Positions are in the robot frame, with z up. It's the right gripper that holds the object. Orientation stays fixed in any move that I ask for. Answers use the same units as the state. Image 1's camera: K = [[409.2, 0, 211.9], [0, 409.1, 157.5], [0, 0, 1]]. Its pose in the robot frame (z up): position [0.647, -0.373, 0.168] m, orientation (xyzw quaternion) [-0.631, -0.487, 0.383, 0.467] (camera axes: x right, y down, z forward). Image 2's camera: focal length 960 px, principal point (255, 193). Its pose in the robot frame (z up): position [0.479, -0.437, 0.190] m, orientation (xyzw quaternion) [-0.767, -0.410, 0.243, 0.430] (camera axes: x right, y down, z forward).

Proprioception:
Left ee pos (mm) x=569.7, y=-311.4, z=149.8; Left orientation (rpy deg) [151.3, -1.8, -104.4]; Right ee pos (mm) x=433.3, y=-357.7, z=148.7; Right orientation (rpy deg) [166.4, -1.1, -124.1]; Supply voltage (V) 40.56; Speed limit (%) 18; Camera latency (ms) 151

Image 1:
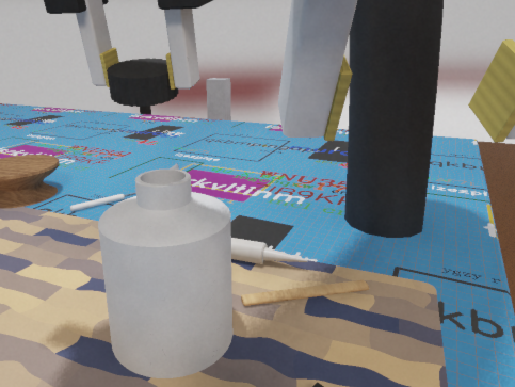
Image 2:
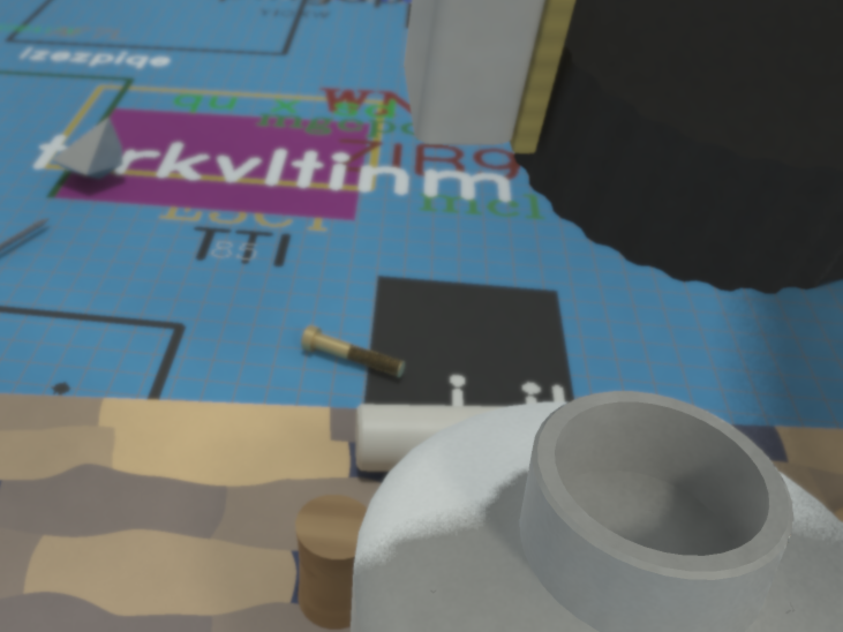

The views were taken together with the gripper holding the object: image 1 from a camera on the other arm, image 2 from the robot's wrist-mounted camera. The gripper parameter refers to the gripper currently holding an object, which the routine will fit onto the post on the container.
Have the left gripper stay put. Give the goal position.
x=569.7, y=-311.4, z=149.8
